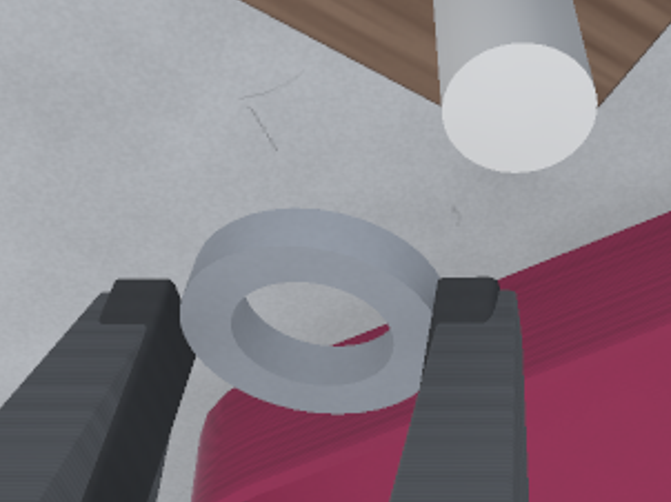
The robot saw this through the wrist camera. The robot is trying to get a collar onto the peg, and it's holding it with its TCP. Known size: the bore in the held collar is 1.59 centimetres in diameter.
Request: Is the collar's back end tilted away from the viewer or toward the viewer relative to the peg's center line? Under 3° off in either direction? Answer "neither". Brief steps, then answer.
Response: Leading end at (323, 296)
10 mm back along its center line: (303, 374)
If it were straight, that would be at (319, 367)
The difference has a component of 7.3 px away from the viewer
At about 7.35 px/mm, that's 7.3 / 7.35 = 1.0 mm
Its back end leans asin(1.0 / 10) = 6° that way, so its leading end points toward the viewer
Final answer: away
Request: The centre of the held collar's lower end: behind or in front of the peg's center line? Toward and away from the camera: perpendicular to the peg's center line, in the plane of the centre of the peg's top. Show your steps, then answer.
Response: Leading end at (323, 296), peg at (520, 110)
Gap along the axis ≈ 2.5 mm
Pushed straight on, it lands at (323, 279)
Its miss has a component of 161.1 px away from the viewer
Scale that way ≈ 7.95 px/mm
Offset = 161.1 / 7.95 = 20.3 mm
Final answer: behind
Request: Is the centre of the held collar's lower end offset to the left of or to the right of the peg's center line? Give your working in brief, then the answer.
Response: Leading end at (323, 296), peg at (520, 110)
Gap along the axis ≈ 2.5 mm
Pushed straight on, it lands at (323, 279)
Its miss has a component of 203.9 px to the left
Scale that way ≈ 10.23 px/mm
Offset = 203.9 / 10.23 = 19.9 mm
Final answer: left
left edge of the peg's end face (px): (442, 112)
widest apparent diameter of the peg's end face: 155 px
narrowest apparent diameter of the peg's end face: 128 px
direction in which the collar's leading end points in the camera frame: [0.02, -0.72, 0.70]
